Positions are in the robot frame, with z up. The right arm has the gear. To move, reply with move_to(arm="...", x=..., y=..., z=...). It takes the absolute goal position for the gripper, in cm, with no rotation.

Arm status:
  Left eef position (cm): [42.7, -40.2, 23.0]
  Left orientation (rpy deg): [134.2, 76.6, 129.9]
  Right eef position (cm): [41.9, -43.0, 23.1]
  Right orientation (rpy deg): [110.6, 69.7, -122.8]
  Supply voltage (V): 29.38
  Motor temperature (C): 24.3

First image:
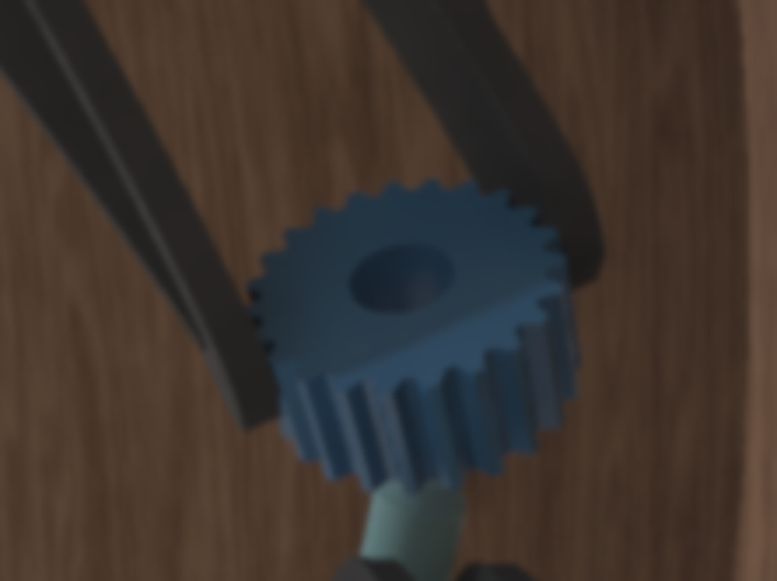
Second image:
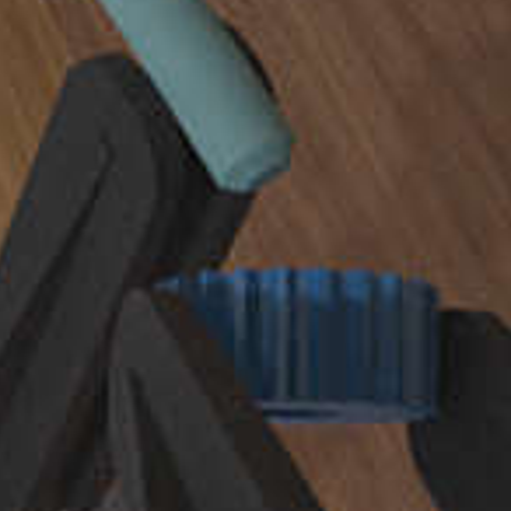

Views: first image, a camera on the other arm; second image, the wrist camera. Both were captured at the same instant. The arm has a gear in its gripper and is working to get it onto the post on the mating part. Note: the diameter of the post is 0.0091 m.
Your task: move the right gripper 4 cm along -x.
move_to(arm="right", x=37.9, y=-43.0, z=23.1)
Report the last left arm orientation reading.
[134.2, 76.6, 129.9]
